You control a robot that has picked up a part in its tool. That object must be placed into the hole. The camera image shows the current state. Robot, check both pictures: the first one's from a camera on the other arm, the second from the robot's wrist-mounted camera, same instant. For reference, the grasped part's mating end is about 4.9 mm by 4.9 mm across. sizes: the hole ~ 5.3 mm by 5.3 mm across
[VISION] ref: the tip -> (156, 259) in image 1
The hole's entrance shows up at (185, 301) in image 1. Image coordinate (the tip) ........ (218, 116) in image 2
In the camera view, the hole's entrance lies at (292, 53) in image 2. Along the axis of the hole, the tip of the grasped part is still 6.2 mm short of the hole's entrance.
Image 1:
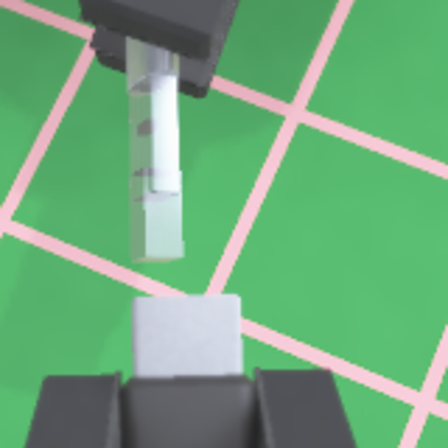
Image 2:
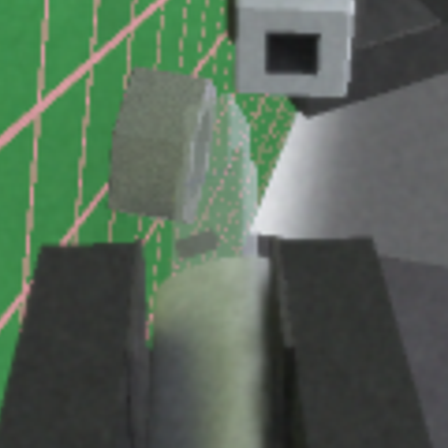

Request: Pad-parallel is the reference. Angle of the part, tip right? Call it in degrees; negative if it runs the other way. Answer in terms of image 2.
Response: 2
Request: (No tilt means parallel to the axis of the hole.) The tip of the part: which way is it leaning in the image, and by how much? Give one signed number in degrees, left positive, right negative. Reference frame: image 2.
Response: 3°
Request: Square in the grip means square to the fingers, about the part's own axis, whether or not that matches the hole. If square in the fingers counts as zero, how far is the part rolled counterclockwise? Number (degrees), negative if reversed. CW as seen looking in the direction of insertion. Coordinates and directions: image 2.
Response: 25
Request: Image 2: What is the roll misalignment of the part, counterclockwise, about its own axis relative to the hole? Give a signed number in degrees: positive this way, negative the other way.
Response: 25
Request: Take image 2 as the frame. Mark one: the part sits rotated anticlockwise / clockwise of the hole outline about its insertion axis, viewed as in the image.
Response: anticlockwise
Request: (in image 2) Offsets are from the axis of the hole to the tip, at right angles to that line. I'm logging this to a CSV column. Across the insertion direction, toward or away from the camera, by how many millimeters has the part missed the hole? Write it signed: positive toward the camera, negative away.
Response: -3.8
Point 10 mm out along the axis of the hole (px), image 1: (183, 215)
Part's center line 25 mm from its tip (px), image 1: (151, 59)
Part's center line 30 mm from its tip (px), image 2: (211, 353)
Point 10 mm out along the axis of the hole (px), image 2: (289, 119)
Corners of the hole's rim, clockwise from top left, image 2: (266, 32), (319, 34), (316, 75), (265, 72)
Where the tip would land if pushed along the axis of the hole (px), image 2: (222, 76)
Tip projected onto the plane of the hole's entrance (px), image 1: (157, 309)
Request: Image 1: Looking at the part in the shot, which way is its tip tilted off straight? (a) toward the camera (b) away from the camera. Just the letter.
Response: b
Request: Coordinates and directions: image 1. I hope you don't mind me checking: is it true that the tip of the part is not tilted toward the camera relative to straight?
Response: Yes
